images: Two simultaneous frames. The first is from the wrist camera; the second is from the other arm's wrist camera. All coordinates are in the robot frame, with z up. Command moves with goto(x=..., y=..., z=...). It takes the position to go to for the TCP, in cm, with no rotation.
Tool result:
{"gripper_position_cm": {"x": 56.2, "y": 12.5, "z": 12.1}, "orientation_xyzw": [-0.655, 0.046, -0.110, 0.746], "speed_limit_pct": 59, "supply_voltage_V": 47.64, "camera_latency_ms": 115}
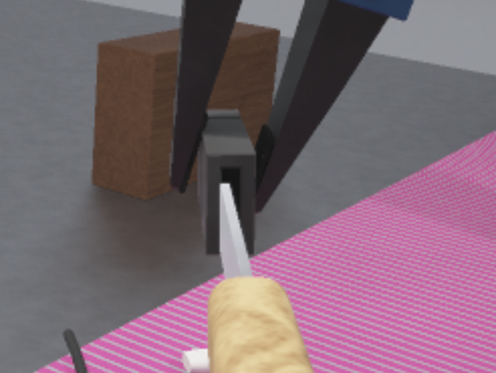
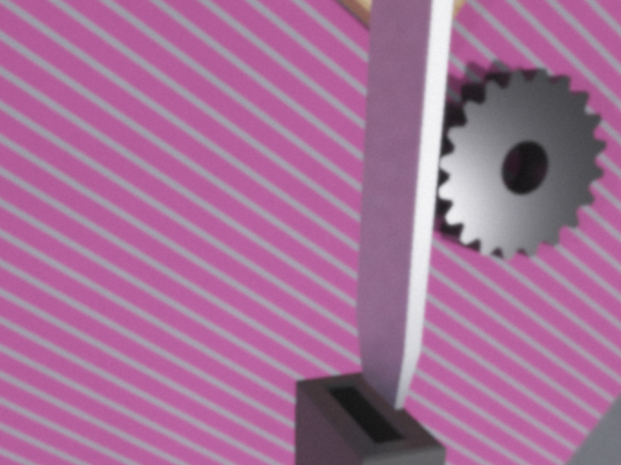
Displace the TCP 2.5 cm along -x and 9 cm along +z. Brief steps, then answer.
Now at {"x": 56.2, "y": 12.5, "z": 12.1}
Move by {"x": -2.5, "y": 0.0, "z": 9.0}
x: 56.2 - 2.5 = 53.7
y: 12.5 + 0.0 = 12.5
z: 12.1 + 9.0 = 21.1
Answer: goto(x=53.7, y=12.5, z=21.1)
